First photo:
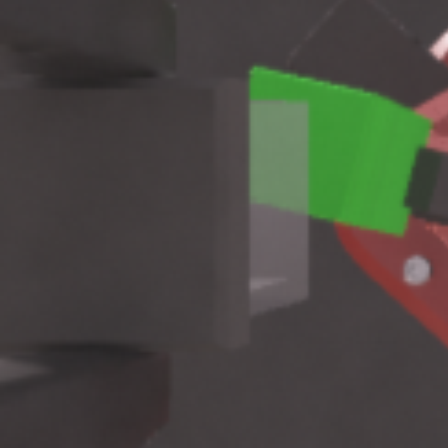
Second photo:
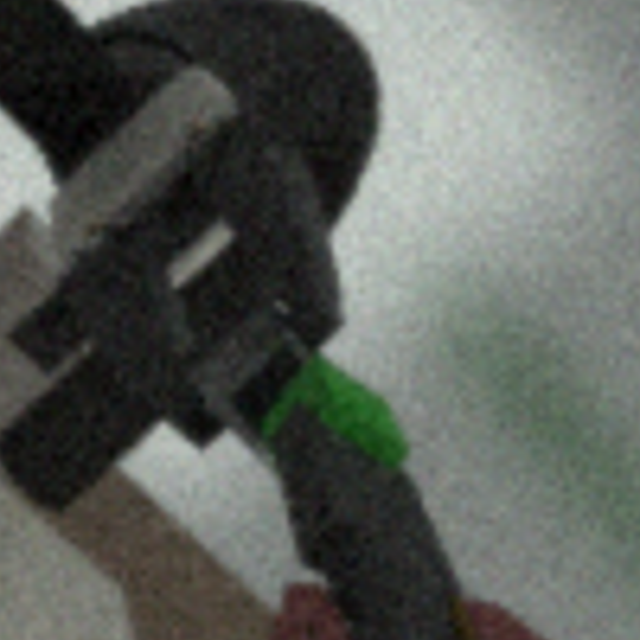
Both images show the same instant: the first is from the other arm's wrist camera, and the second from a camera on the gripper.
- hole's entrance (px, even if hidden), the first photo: (210, 200)
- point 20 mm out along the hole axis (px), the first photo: (285, 190)
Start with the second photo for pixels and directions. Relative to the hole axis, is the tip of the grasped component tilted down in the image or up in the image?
up
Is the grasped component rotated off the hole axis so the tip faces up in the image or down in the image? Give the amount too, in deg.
up, 4°
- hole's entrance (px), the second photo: (282, 404)
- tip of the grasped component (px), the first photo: (296, 143)
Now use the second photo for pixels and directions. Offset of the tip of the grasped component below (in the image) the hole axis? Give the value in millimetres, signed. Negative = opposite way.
-4
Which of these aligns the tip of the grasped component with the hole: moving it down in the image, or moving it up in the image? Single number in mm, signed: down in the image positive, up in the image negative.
4
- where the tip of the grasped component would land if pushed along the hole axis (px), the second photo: (296, 376)
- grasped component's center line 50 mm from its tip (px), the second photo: (379, 569)
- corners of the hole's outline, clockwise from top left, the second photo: (220, 404), (286, 343), (343, 404), (277, 463)
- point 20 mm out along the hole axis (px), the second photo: (312, 445)
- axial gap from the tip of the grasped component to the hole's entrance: 17 mm
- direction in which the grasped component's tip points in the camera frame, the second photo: [0.00, -0.38, 0.92]
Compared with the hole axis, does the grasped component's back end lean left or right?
left
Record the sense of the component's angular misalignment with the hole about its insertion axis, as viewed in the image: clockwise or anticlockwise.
anticlockwise
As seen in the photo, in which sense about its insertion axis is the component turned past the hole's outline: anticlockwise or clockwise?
anticlockwise
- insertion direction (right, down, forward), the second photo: [-0.12, -0.32, 0.94]
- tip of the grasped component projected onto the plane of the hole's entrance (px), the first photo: (231, 146)
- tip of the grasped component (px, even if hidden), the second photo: (323, 409)
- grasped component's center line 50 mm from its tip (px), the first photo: (436, 189)
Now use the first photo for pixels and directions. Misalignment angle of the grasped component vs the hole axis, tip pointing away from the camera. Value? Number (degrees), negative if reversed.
1
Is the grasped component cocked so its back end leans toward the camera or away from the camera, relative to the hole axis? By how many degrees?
toward, 1°
